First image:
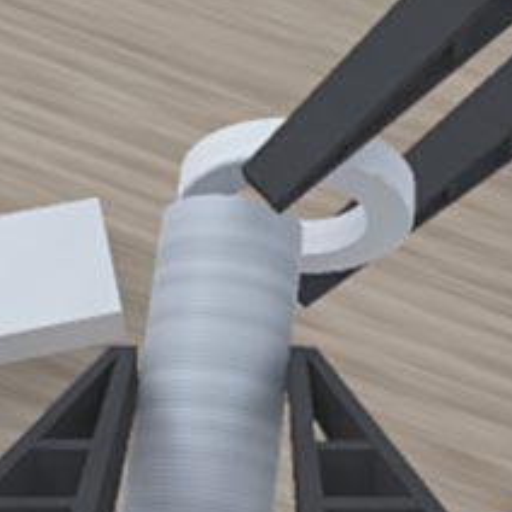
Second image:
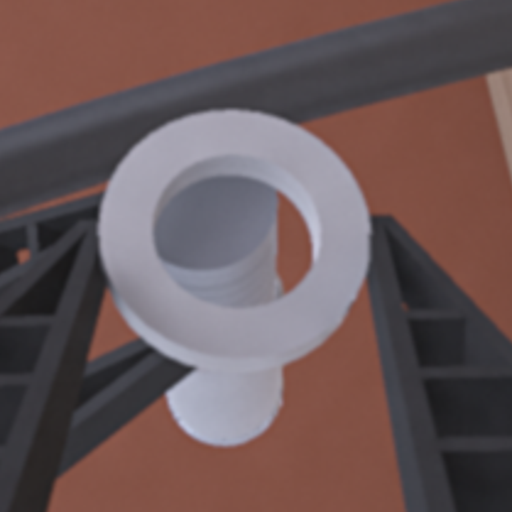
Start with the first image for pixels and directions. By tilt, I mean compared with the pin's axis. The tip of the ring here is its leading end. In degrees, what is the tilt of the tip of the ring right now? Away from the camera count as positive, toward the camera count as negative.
-6°

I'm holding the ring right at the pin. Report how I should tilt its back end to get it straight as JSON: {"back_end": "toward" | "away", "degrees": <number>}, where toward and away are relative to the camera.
{"back_end": "toward", "degrees": 6}

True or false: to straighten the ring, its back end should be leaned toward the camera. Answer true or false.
true

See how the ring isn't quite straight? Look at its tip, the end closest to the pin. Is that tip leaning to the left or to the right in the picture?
Right

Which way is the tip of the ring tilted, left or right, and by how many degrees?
Right, 2 degrees

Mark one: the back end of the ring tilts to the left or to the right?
left

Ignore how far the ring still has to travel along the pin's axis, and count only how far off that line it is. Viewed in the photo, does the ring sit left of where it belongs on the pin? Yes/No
No

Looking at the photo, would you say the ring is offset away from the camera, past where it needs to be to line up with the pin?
Yes

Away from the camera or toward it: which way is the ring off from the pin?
away
